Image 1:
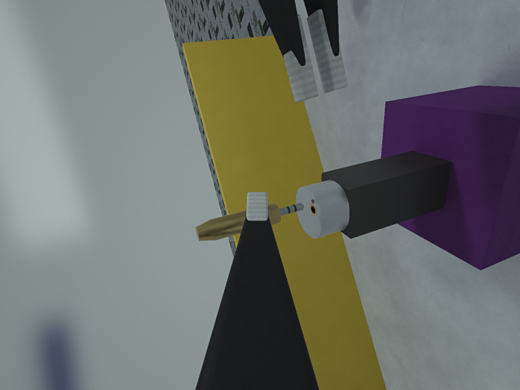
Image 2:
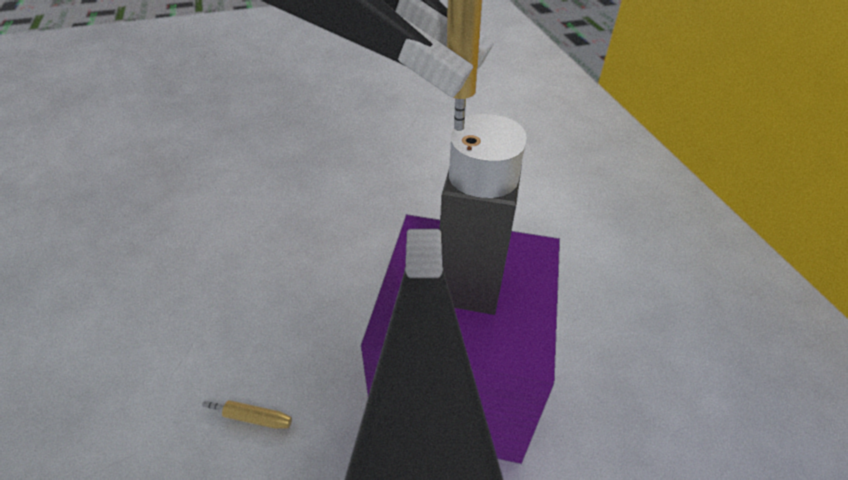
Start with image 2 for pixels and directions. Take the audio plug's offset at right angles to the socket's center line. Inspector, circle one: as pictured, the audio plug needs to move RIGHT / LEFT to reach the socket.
Right
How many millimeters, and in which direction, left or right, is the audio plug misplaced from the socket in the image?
4.4 mm, left
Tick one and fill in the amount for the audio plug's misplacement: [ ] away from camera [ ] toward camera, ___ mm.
Toward camera, 5.5 mm
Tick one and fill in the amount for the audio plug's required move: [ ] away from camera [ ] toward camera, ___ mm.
Away from camera, 5.5 mm
